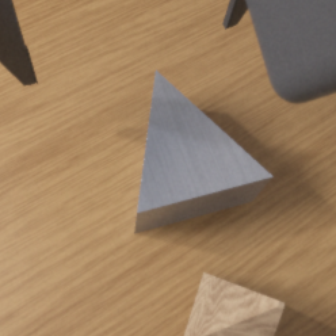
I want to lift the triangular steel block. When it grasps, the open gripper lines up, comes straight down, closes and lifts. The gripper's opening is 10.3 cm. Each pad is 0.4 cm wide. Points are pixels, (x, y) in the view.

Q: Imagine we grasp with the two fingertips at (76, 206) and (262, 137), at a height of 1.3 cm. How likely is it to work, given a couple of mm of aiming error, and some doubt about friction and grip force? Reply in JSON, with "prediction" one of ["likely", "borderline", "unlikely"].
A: {"prediction": "borderline"}
